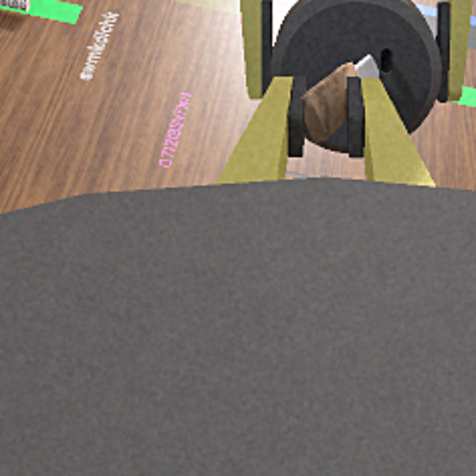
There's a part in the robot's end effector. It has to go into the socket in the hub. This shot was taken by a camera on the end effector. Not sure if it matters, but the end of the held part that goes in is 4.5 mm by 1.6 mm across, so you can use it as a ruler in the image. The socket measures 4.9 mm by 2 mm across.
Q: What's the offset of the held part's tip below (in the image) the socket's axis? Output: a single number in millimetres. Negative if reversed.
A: -1.8
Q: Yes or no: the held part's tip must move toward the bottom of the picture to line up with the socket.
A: Yes
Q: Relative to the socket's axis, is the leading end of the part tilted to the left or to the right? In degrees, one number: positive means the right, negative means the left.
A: 15.5
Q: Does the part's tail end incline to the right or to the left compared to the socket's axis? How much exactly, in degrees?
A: 15.5° left
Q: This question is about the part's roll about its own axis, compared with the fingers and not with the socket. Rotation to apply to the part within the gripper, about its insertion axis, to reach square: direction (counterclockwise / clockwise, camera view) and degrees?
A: clockwise, 25.5°
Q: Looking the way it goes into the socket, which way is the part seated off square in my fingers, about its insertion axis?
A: Counterclockwise
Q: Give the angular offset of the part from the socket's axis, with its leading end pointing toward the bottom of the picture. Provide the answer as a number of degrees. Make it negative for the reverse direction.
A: 3.3
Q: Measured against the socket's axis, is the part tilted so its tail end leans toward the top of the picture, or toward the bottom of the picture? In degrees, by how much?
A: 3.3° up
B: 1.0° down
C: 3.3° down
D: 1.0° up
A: A
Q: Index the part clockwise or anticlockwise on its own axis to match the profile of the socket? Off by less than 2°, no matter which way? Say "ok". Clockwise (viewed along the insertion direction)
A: Clockwise
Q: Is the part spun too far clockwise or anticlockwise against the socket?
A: anticlockwise
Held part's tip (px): (372, 66)
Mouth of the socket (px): (386, 61)
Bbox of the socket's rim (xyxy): [381, 49, 391, 73]
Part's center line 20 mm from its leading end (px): (345, 90)
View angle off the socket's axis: 15.1°
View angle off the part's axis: 17.2°
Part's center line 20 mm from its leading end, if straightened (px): (378, 98)
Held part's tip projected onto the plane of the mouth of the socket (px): (370, 52)
